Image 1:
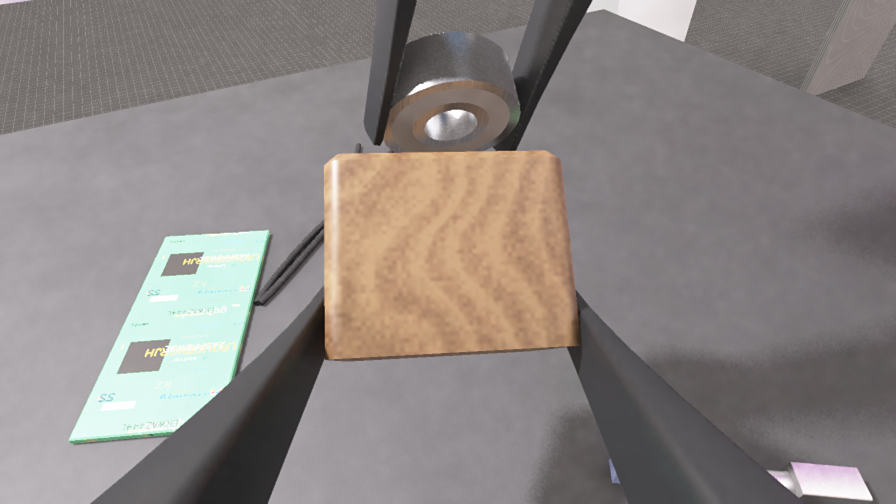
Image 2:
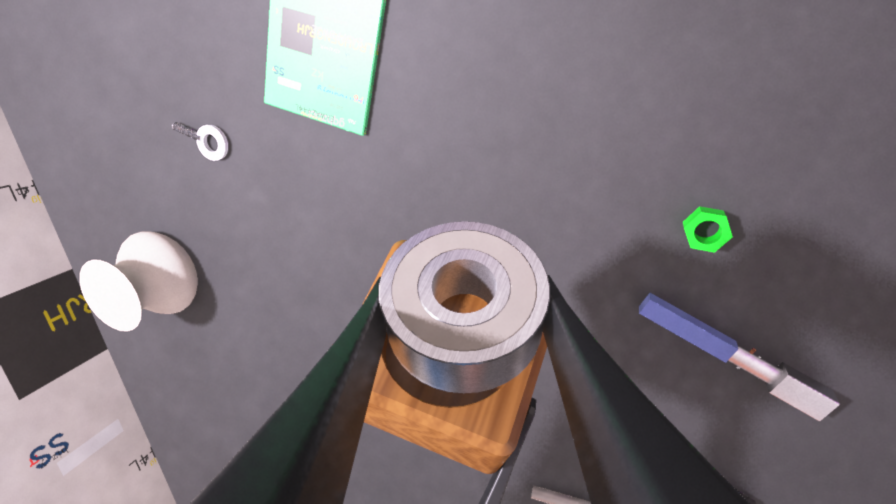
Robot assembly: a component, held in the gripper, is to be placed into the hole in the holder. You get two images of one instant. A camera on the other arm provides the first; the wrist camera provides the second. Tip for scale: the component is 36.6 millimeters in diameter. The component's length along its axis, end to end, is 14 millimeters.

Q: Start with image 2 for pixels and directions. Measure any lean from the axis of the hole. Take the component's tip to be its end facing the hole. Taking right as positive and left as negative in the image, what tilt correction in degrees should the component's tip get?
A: -2.8°
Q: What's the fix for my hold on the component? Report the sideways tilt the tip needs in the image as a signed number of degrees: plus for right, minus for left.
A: -2.8°
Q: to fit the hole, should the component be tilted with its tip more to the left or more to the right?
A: left
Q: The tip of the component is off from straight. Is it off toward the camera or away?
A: toward
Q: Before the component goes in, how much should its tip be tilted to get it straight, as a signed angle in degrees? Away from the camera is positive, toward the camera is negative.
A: +8.1°
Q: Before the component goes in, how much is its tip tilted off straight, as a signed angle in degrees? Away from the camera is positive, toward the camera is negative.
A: -8.1°
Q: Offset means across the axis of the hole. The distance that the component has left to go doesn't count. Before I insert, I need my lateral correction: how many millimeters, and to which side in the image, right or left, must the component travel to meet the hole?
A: 2.9 mm, left
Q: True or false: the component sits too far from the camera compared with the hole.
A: False
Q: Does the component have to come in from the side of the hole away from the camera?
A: No
